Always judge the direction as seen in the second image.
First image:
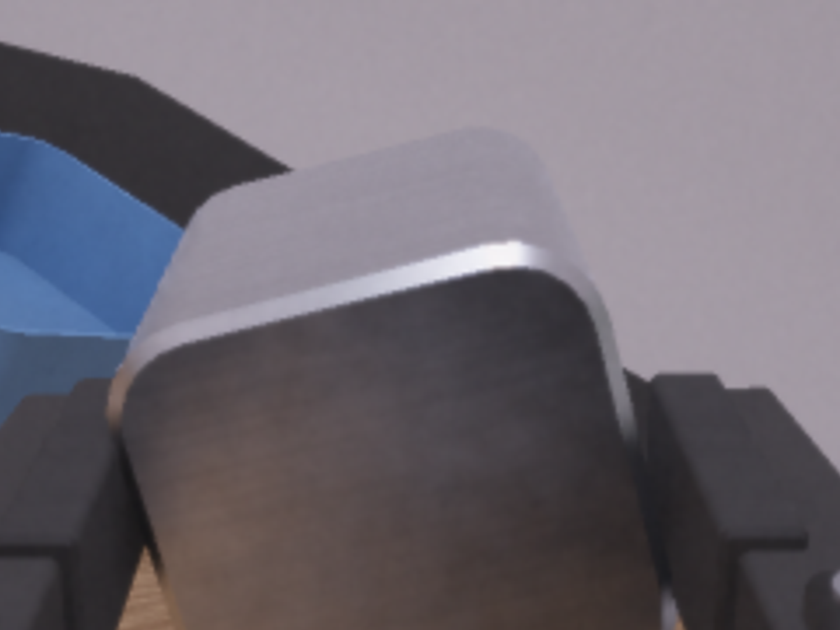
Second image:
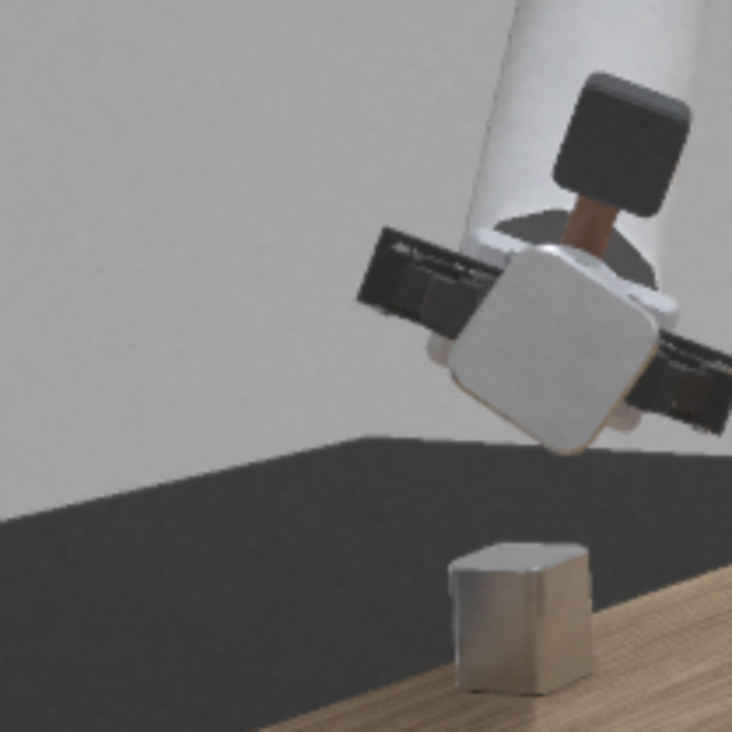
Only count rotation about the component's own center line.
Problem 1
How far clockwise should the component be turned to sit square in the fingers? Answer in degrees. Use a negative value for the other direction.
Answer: -14.1
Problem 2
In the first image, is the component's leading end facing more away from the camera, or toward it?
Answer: Away
